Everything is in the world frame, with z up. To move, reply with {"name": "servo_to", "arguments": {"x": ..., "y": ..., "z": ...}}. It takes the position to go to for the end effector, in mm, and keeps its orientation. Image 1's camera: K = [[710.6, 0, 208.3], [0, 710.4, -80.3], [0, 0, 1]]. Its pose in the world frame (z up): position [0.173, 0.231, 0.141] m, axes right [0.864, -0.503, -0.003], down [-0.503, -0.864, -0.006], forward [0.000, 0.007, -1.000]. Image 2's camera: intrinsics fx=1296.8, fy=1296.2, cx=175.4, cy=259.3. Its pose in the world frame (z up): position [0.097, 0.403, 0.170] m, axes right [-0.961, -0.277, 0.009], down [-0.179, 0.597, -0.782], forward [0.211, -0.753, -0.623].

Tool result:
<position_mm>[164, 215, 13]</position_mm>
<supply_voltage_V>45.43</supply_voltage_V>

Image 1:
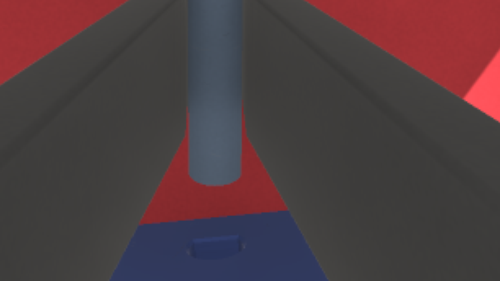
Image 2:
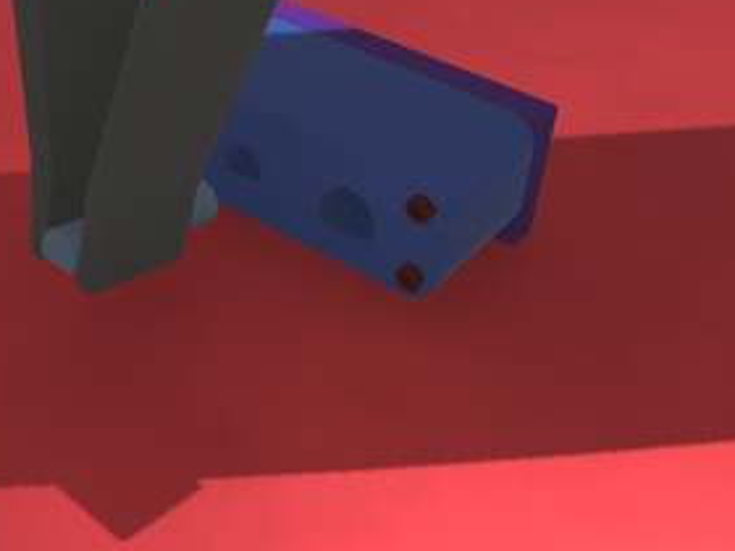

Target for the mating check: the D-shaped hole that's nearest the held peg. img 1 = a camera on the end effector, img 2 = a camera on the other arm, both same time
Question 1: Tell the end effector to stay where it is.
{"name": "servo_to", "arguments": {"x": 164, "y": 215, "z": 13}}

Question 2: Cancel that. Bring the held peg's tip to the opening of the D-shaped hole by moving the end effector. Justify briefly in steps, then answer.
Now at [164, 215, 13]
Move by [-6, -10, 3]
x: 164 - 6 = 158
y: 215 - 10 = 205
z: 13 + 3 = 16
Final answer: {"name": "servo_to", "arguments": {"x": 158, "y": 205, "z": 16}}

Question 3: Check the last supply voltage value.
45.43 V
